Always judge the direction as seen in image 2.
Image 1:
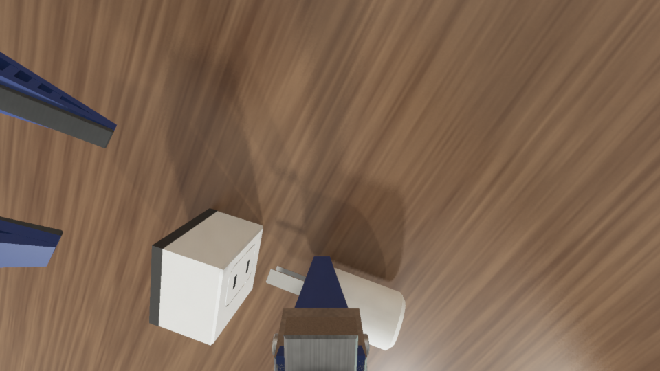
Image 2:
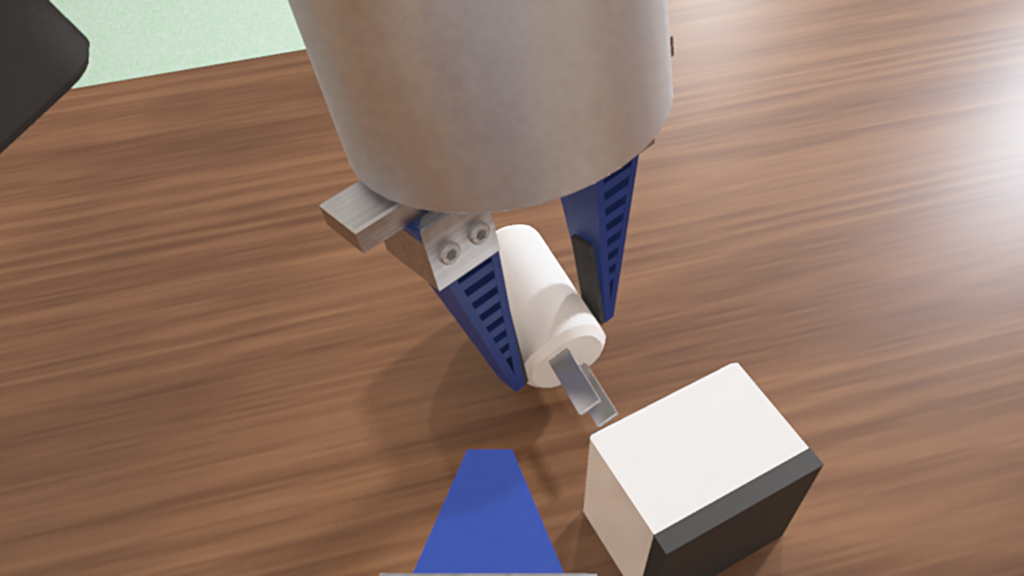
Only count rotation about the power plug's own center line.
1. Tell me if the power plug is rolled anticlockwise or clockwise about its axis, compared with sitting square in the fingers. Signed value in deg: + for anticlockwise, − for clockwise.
27
